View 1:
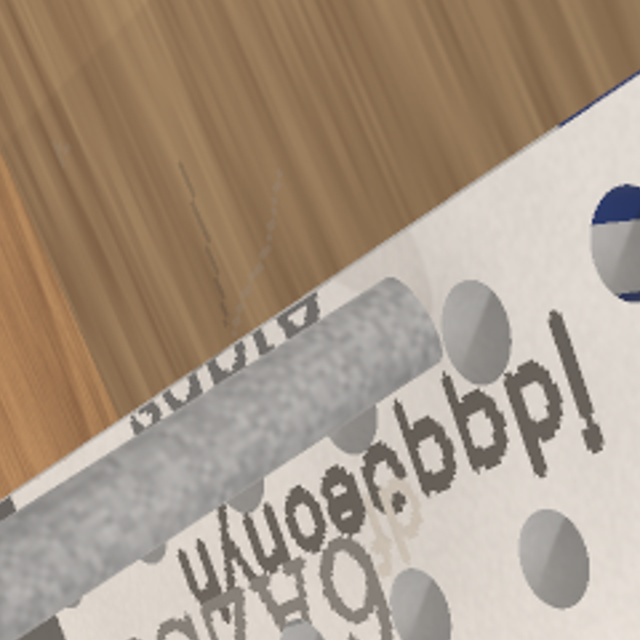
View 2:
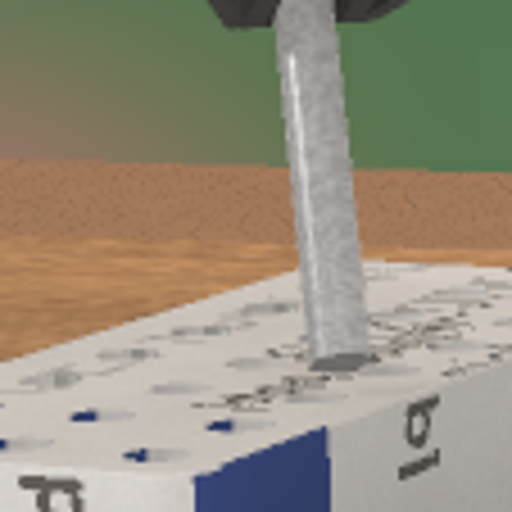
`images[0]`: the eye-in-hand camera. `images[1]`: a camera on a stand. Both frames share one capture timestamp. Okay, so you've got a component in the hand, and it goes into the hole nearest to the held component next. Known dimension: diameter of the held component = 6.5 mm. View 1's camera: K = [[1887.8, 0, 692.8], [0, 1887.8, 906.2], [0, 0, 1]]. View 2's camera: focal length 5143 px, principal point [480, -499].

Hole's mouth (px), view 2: [315, 397]
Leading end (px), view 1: [412, 320]
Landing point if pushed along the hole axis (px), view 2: [341, 395]
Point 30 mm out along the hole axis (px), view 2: [307, 111]
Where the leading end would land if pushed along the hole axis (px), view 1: [448, 315]
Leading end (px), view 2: [340, 362]
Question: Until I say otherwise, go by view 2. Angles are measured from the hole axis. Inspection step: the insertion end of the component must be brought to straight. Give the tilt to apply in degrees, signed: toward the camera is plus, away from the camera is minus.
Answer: -27°
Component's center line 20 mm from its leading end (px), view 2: [321, 182]
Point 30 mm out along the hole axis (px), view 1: [98, 394]
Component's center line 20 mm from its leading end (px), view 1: [172, 475]
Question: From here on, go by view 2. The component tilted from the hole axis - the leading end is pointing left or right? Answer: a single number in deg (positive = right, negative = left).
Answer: +4
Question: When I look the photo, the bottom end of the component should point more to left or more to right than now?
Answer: left
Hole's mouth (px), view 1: [475, 333]
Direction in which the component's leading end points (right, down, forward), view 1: [0.74, -0.60, 0.30]
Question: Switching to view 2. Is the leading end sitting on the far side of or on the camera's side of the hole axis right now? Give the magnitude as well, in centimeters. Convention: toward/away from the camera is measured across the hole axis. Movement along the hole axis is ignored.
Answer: 0.1 cm to the far side
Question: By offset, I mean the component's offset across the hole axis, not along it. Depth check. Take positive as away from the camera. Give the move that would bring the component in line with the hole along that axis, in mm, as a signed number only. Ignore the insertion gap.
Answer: -1
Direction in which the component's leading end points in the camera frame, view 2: [0.11, 0.89, -0.44]
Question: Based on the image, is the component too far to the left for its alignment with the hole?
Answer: No
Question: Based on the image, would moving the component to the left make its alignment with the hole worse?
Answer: No
